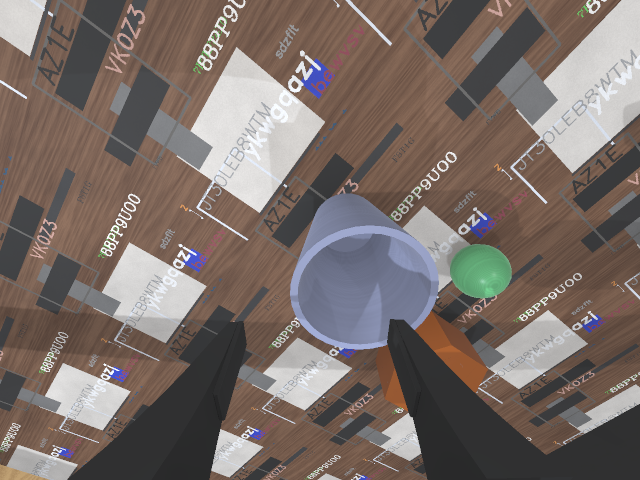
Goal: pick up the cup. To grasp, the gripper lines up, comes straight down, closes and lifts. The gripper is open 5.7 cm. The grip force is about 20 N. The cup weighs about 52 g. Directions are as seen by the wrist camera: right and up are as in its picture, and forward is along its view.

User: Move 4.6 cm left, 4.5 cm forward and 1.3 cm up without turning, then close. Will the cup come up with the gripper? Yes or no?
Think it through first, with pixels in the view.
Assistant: Open fingertips: [183, 282] and [285, 281]
Their height above the table: 5.8 cm
Way in: a finger hits the cup at [292, 302].
Answer: No

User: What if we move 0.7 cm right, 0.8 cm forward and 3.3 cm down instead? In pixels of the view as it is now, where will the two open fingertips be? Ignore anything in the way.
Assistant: [267, 404] and [400, 401]

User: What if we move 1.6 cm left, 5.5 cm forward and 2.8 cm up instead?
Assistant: [242, 254] and [338, 253]

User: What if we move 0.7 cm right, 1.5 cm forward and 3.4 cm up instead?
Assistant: [270, 247] and [396, 245]
